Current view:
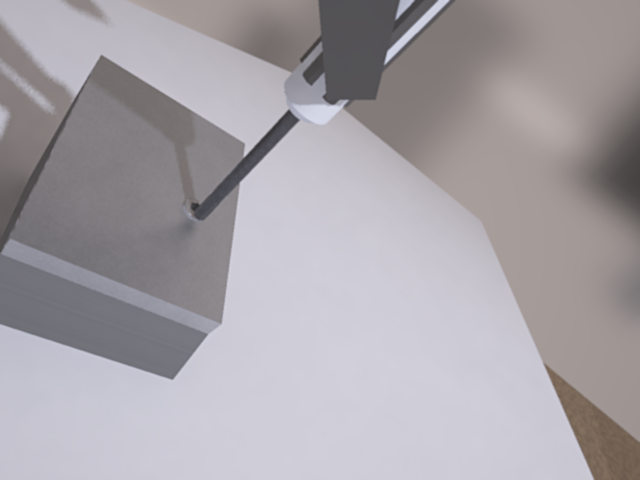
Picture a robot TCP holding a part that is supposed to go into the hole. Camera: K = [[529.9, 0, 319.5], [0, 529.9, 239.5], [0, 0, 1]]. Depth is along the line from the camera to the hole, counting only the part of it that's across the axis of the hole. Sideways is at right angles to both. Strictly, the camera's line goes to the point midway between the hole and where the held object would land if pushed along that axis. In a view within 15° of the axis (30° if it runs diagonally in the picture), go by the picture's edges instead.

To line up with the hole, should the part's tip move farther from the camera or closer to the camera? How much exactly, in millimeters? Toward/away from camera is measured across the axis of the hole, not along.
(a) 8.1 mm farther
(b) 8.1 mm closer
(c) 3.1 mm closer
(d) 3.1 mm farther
d
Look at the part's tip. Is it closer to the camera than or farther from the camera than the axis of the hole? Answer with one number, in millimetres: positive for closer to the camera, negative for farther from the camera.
+3.1
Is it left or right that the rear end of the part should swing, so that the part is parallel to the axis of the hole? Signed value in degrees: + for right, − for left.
+1
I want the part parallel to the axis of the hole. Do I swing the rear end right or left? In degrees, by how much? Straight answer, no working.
right, 1 deg
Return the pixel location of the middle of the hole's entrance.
(196, 208)
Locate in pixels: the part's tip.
(198, 216)
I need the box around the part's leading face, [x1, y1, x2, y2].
[193, 211, 204, 220]
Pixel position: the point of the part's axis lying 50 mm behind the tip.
(298, 110)
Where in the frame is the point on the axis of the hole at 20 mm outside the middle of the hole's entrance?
(232, 172)
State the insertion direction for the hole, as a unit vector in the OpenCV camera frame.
[-0.65, 0.50, 0.57]
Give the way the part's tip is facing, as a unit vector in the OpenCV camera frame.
[-0.64, 0.52, 0.57]
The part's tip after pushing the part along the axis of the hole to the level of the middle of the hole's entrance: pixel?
(197, 217)
